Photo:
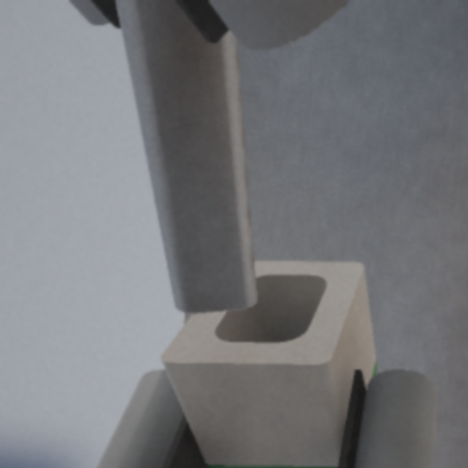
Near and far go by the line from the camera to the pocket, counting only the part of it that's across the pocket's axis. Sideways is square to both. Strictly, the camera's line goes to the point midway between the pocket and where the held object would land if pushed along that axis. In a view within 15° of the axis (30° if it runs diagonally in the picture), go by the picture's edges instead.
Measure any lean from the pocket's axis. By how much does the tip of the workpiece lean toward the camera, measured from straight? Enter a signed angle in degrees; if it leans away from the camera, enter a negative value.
-6°
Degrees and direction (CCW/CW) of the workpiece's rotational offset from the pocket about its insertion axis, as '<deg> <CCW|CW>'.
26 CCW
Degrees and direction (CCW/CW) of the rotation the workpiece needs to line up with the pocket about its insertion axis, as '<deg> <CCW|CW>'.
26 CW
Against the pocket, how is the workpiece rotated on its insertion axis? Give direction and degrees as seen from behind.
Anticlockwise 26°
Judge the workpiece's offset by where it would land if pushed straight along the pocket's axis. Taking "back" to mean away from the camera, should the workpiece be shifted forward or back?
back
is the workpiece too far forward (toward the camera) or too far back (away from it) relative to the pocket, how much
too far forward, 8.0 mm
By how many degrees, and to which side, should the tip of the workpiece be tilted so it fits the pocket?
8° to the right
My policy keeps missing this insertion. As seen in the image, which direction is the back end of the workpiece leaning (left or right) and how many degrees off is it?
Right, 8 degrees
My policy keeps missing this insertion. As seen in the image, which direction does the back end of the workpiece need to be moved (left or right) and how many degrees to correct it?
Left, 8 degrees
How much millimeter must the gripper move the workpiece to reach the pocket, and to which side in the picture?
8.3 mm to the right
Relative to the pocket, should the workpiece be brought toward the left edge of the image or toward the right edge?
It should be brought toward the right edge.
